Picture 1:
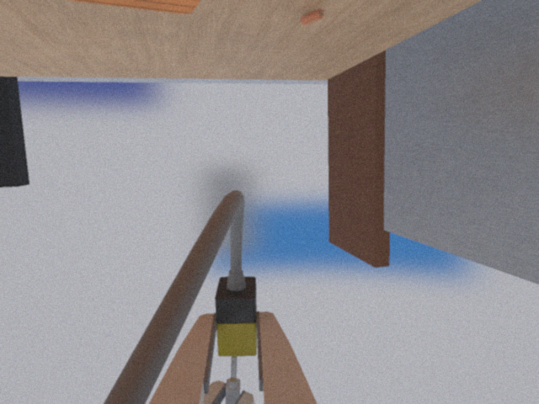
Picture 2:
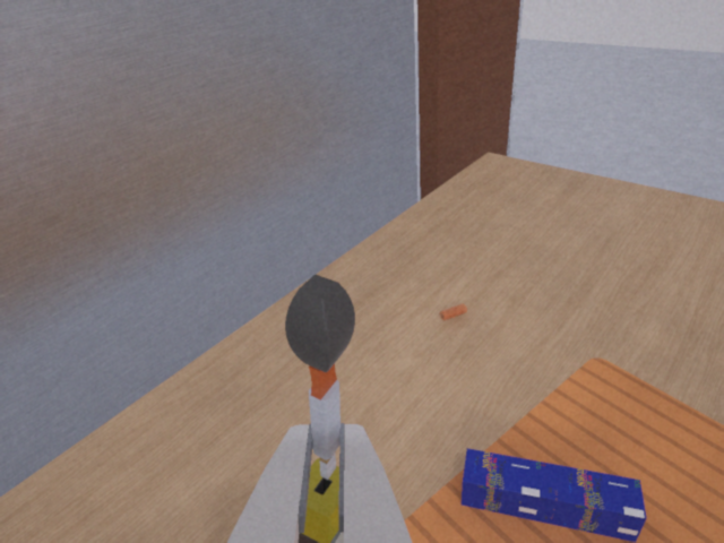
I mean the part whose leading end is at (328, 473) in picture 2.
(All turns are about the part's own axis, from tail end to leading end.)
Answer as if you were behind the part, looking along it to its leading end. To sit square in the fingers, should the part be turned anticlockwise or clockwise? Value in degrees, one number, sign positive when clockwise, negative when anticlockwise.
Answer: -31.2
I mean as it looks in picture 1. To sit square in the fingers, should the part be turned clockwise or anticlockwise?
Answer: Clockwise
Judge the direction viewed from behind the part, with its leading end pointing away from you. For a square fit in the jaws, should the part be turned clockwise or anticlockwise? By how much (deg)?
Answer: Anticlockwise, 31.2°
